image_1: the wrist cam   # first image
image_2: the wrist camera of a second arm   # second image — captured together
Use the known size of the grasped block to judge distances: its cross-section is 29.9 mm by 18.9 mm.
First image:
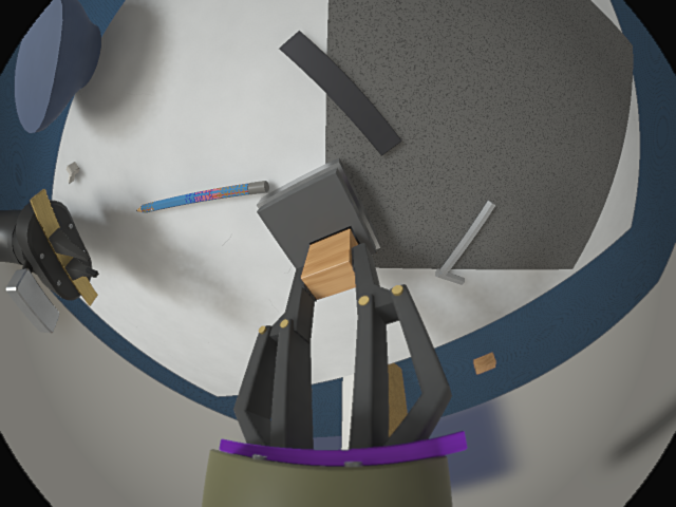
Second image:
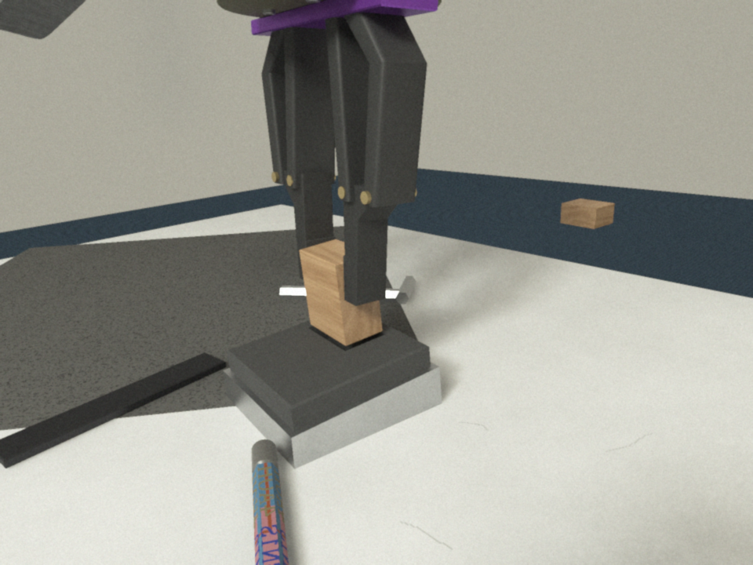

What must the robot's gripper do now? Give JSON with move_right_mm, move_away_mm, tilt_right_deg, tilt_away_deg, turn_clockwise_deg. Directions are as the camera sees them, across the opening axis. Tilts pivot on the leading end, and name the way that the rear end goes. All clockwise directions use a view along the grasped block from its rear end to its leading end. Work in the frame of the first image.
{"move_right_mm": 0.1, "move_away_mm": -0.2, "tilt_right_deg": 0, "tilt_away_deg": 0, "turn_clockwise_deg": 0}
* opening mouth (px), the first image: (336, 246)
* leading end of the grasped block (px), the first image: (335, 247)
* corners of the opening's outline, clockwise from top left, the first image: (308, 243), (350, 225), (363, 250), (323, 265)
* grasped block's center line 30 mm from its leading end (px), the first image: (332, 275)
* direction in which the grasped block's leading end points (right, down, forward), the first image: [0.05, -0.55, 0.83]
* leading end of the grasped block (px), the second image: (345, 328)
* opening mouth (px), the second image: (345, 331)
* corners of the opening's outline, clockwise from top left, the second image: (307, 327), (346, 313), (385, 334), (345, 351)
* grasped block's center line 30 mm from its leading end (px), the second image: (337, 264)
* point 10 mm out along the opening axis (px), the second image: (342, 310)
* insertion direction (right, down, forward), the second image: [0.10, 0.93, 0.36]
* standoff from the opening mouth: 1.4 mm
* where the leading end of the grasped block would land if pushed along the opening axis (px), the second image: (346, 331)
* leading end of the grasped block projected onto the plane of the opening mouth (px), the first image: (336, 246)
